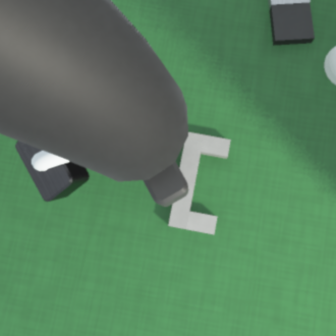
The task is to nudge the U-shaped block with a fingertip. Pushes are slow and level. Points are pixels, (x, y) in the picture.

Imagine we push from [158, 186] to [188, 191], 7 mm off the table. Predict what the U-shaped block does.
It slides, and turns counterclockwise by about 20° (seen from above).

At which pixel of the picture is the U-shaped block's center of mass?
[194, 181]

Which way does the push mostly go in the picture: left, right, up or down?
right
